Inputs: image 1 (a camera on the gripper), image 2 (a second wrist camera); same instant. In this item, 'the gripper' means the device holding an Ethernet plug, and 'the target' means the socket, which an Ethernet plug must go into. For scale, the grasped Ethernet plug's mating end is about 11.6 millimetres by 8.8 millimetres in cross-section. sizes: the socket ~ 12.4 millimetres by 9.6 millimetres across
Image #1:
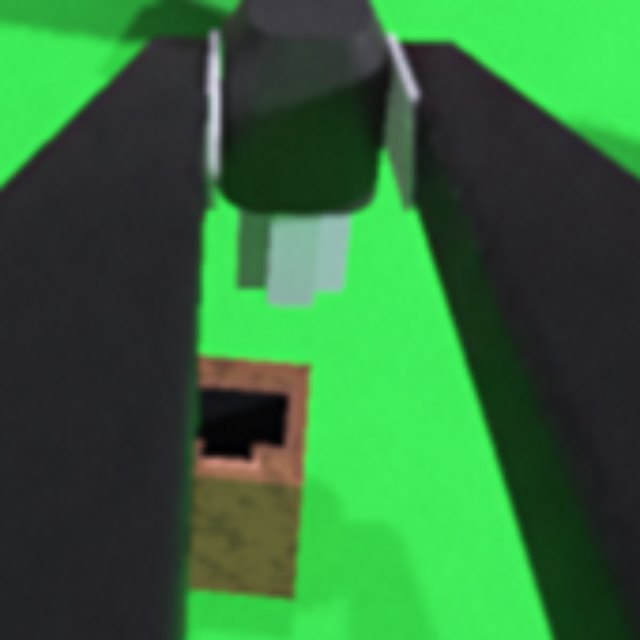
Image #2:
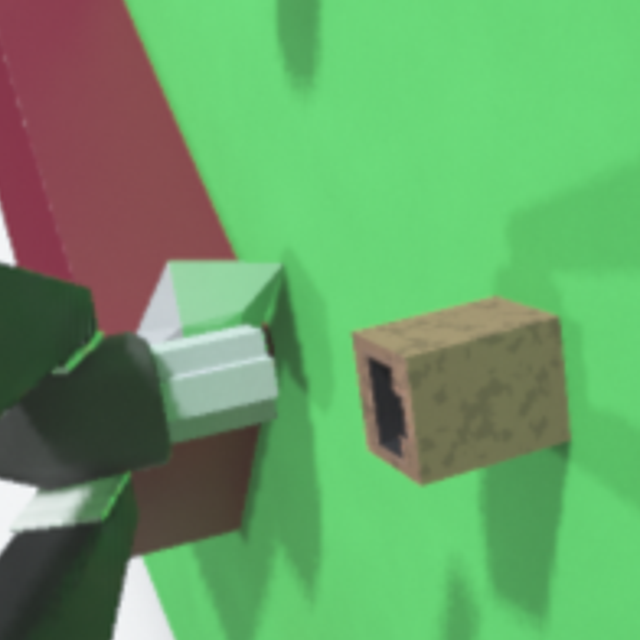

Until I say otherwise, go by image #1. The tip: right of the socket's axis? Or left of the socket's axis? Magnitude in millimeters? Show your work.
Tip at (288, 269), socket at (231, 415)
Gap along the axis ≈ 11.5 mm
Pushed straight in, it lands at (284, 339)
Its miss has a component of 49.0 px right
Scale that way ≈ 8.96 px/mm
Offset = 49.0 / 8.96 = 5.5 mm
Answer: right, 5.5 mm
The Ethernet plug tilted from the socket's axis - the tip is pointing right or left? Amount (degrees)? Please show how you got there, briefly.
Tip at (288, 269)
30 mm back along its center line: (305, 57)
If it were straight, that would be at (300, 55)
The difference has a component of 4.3 px right
At about 10.31 px/mm, that's 4.3 / 10.31 = 0.4 mm
Its rear end leans asin(0.4 / 30) = 1° that way, so its tip points left
Answer: left, 1°
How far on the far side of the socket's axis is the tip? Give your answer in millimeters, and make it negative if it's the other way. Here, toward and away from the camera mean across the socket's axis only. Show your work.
Image #1: tip at (288, 269), socket at (231, 415)
Image #2: tip at (262, 371), socket at (385, 407)
Let g be the gap along the axis, d the offset away from image #1's camera, and s the offset to the right in image #1
s ≈ 5.5 mm
In image #1 it looks 15.7 mm out along the axis: 0.61 g + 0.79 d - 0.02 s = 15.7
In image #2 it looks 14.0 mm out along the axis: 0.93 g + 0.35 d - 0.11 s = 14.0
Solving: g = 11.5 mm, d = 11.1 mm
Answer: 11.1
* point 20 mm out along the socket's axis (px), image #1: (234, 289)
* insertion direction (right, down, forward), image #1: [-0.01, 0.79, 0.61]
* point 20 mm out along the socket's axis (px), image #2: (234, 446)
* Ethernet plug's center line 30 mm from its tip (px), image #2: (35, 420)
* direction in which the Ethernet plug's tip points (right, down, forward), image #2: [0.91, -0.16, 0.38]
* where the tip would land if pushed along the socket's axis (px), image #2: (344, 351)
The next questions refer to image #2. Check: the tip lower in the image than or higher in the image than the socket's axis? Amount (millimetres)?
higher, 8.3 mm
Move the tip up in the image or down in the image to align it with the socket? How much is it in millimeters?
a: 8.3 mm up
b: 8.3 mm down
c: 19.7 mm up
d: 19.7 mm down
b
